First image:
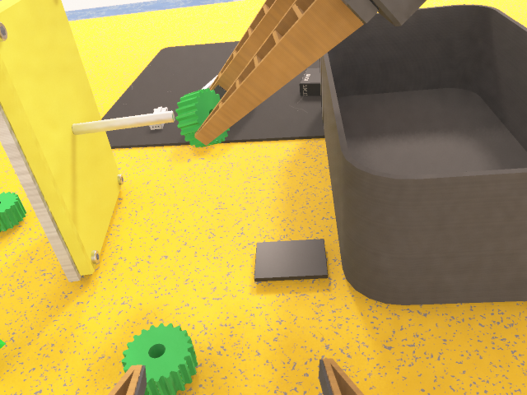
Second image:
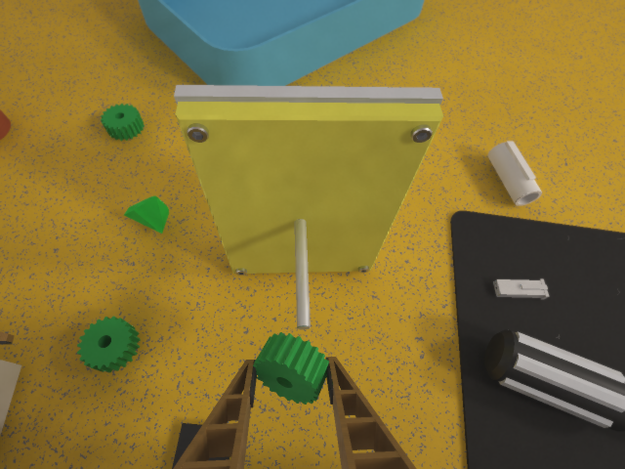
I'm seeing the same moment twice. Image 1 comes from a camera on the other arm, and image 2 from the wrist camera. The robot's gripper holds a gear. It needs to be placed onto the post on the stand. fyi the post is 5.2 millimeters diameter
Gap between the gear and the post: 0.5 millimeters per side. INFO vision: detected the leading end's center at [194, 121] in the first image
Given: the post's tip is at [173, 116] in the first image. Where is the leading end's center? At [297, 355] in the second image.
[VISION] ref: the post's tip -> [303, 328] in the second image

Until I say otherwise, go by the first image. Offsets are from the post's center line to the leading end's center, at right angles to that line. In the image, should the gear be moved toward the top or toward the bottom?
Top
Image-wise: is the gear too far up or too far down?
Too far down
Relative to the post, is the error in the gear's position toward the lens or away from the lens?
Toward the lens
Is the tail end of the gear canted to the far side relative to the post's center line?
no
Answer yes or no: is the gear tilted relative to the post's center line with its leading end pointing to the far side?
yes
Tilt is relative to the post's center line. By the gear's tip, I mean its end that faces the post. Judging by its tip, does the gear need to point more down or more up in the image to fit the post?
up
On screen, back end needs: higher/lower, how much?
Lower, 6°
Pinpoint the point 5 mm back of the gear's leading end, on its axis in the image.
[202, 118]
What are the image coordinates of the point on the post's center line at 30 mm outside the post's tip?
[237, 107]
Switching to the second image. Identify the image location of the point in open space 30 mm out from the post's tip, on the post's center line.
[306, 418]
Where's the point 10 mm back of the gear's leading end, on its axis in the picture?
[286, 379]
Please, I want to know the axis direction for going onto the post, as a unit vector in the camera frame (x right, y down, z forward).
[-0.04, -0.87, 0.49]
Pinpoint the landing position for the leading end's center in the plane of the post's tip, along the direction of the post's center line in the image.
[297, 330]
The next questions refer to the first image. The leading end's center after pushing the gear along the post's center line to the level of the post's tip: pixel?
[174, 123]
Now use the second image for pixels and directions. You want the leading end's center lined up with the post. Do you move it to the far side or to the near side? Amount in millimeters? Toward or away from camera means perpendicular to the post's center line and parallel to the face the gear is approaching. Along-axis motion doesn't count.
near side, 2.6 mm
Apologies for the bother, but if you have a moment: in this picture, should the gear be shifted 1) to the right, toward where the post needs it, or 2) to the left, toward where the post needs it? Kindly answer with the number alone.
1
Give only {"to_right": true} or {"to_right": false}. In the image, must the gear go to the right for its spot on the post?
{"to_right": true}
